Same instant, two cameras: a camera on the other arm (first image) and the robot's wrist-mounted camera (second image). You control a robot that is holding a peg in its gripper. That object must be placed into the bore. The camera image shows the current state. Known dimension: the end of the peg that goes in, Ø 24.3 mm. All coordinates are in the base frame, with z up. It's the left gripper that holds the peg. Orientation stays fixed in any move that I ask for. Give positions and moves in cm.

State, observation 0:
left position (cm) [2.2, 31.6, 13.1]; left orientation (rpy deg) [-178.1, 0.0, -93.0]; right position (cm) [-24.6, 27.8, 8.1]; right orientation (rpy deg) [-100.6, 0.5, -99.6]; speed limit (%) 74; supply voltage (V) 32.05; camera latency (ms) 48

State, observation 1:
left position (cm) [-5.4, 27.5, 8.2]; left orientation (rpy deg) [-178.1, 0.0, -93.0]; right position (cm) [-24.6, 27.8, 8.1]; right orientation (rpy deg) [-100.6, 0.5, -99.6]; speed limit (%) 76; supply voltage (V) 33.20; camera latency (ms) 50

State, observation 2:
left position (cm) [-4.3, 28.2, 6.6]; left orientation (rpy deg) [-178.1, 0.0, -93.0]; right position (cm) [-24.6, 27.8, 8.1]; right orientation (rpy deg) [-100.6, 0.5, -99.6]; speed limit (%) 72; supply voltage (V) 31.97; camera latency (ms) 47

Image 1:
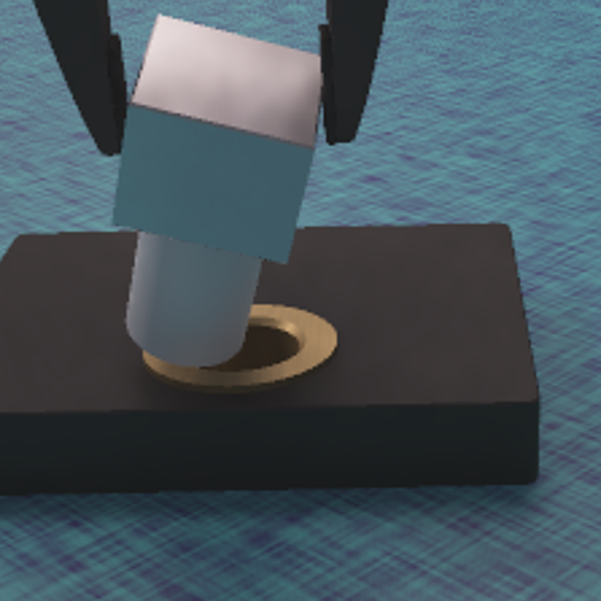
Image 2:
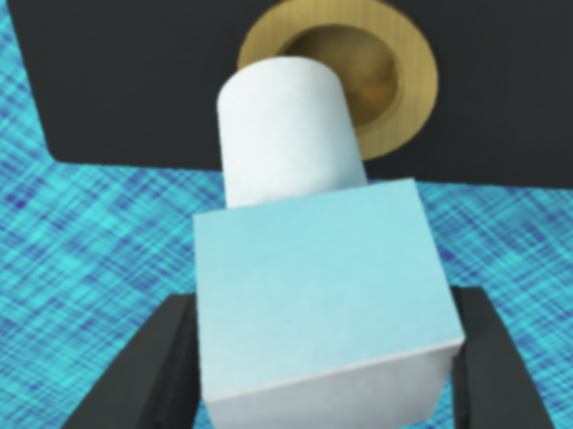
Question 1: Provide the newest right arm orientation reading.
[-100.6, 0.5, -99.6]
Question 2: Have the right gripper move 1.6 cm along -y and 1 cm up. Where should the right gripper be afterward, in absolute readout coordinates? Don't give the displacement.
[-24.6, 26.2, 9.1]
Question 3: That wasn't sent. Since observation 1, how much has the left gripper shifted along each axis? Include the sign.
[1.1, 0.7, -1.6]
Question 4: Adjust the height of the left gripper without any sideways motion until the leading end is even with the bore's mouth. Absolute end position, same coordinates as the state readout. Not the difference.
[-4.3, 28.2, 6.1]
